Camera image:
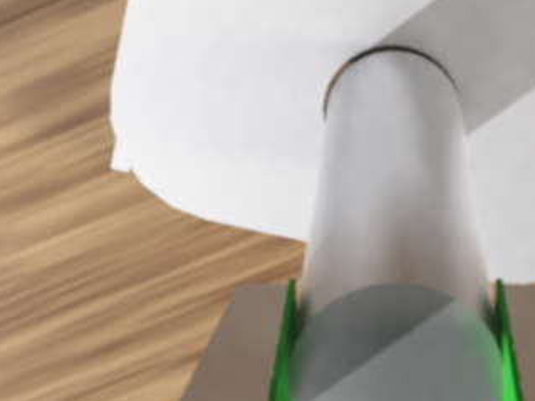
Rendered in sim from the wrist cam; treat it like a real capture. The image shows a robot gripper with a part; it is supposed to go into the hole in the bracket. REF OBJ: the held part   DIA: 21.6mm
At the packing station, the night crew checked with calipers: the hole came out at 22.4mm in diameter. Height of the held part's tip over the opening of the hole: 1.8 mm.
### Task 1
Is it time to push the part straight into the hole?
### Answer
Yes. It's lined up and straight, so push it straight in.
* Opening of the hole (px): [391, 110]
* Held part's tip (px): [393, 114]
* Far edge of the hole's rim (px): [391, 174]
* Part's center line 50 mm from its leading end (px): [395, 288]
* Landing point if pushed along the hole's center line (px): [393, 110]
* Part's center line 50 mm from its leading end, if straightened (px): [392, 289]
